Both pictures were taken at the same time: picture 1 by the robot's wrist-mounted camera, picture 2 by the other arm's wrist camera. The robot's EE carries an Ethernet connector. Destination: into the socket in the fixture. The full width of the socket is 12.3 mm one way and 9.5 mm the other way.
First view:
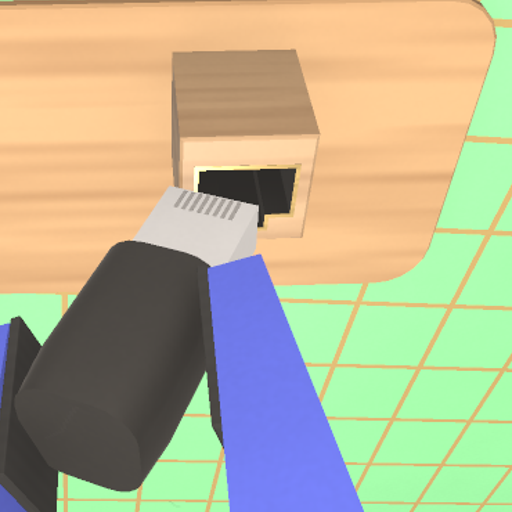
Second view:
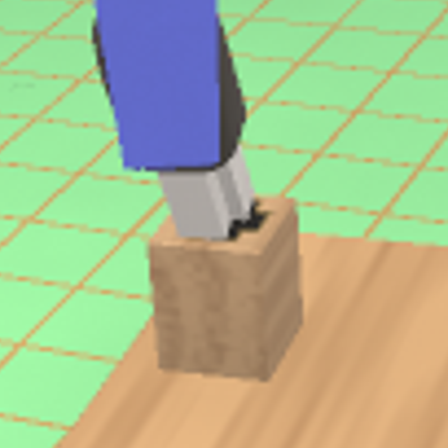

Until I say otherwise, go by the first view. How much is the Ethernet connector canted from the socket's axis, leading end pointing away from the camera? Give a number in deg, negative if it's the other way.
5
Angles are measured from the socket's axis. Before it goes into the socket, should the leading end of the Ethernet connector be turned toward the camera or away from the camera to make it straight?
toward
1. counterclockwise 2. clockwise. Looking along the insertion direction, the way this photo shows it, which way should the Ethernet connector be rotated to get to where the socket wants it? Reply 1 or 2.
2
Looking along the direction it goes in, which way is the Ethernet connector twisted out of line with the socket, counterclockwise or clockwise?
It's twisted 2° counterclockwise out of line.
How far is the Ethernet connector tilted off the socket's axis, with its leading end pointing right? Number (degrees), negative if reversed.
25
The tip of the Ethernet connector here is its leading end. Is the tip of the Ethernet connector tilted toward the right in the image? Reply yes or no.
yes
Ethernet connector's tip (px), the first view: [213, 216]
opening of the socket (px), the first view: [245, 192]
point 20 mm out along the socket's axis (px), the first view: [264, 304]
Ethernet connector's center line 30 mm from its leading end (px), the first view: [110, 389]
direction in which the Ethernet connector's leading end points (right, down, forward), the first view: [0.39, -0.70, 0.61]
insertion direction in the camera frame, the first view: [-0.04, -0.76, 0.65]
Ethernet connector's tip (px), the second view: [212, 205]
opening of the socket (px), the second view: [222, 218]
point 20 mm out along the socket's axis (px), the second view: [212, 84]
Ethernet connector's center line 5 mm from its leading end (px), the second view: [204, 182]
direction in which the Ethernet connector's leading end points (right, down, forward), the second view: [0.20, 0.54, 0.82]
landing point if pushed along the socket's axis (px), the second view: [214, 232]
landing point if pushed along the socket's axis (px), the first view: [211, 195]
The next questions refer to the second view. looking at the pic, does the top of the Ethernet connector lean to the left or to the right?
left
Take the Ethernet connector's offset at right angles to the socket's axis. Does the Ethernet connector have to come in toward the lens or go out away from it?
out
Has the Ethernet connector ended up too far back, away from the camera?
No
